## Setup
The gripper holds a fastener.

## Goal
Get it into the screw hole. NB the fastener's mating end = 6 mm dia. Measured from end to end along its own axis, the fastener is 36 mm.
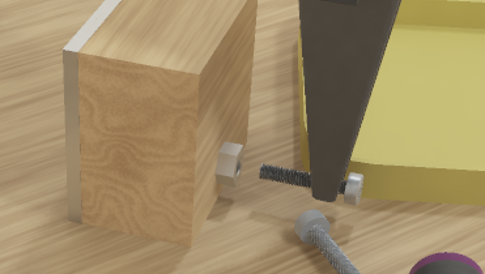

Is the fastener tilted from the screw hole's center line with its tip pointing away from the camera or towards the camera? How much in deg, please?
Towards, 0.1°
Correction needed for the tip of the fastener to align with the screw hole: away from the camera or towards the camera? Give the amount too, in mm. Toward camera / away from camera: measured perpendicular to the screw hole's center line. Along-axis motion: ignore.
Unclear from this view: somewhere between 4.0 mm towards and 6.0 mm away. A closer look or another angle would help.
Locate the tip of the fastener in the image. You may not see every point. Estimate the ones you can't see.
(260, 170)
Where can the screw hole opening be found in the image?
(239, 166)
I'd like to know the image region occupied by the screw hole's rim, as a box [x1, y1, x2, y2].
[236, 157, 241, 174]
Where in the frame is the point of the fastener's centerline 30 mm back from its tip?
(342, 187)
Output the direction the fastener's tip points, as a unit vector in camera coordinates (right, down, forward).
[-0.95, -0.21, 0.23]
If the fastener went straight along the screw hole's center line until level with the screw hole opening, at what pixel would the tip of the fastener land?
(239, 166)
